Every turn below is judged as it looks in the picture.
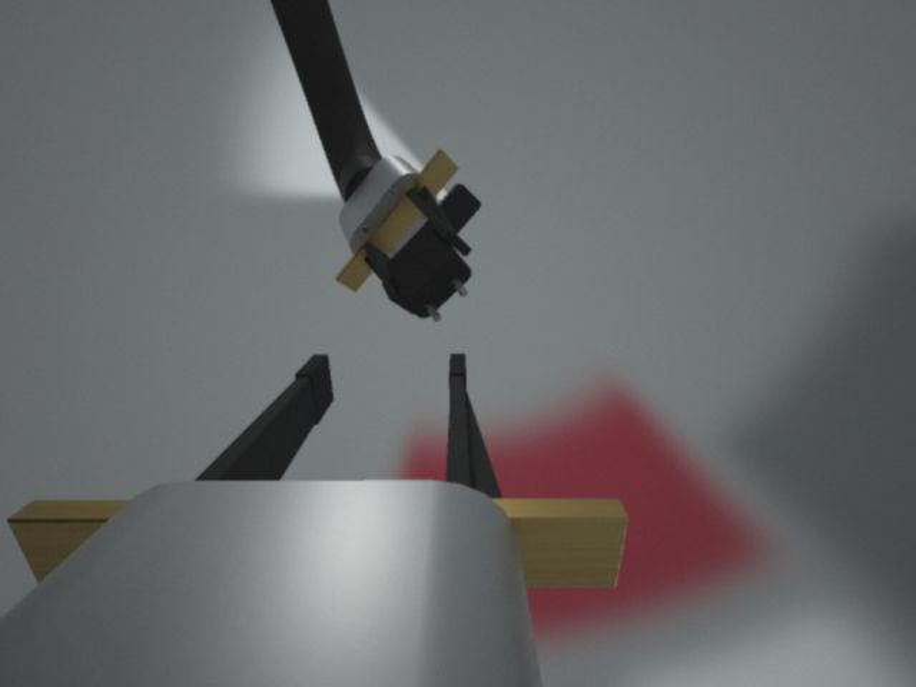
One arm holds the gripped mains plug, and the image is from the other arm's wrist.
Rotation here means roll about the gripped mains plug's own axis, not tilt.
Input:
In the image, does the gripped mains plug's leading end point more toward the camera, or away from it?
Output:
toward

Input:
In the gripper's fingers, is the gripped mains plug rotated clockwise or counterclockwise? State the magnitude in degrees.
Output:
4° clockwise
